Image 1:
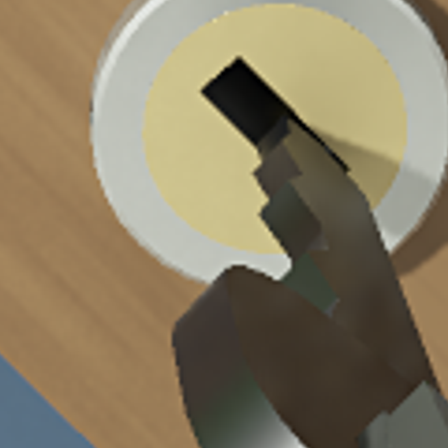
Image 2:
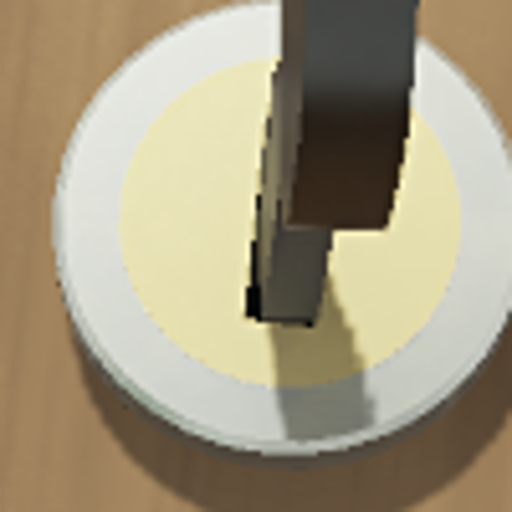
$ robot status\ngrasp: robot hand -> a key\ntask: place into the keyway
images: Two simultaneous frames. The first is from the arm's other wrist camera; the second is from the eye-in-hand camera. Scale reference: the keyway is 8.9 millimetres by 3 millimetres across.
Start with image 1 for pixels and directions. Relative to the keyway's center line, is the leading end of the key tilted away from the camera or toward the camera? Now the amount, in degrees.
away, 1°

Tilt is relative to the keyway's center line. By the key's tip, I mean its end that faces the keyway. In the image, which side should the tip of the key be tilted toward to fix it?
Right

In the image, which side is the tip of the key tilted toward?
Left

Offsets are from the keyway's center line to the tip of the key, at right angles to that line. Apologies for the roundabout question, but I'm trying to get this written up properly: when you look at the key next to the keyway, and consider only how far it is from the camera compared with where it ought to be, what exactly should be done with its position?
Move it closer to the camera

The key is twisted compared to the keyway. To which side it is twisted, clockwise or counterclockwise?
Counterclockwise

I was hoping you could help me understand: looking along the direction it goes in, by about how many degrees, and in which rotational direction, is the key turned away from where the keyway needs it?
6° counterclockwise

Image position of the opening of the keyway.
[274, 129]

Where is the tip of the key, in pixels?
[287, 144]

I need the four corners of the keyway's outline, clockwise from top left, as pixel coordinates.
[198, 90], [239, 54], [350, 168], [309, 204]

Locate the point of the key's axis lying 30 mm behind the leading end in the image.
[360, 364]

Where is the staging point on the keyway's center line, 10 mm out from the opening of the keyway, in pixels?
[288, 198]

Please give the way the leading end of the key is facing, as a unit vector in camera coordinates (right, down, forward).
[-0.05, -0.22, 0.97]

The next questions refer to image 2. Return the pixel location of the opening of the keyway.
[290, 220]

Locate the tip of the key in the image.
[287, 242]

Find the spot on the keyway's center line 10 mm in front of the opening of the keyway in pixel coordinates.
[289, 147]

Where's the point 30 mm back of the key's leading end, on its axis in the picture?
[322, 6]

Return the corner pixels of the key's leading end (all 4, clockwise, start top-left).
[259, 212], [315, 213], [315, 271], [259, 270]

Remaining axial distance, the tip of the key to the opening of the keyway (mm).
0.2 mm

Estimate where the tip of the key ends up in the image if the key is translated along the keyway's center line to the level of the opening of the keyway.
[287, 243]

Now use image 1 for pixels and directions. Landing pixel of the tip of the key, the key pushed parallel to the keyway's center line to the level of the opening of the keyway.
[287, 142]

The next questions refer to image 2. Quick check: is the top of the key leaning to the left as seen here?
No.

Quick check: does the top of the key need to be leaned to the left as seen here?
Yes.
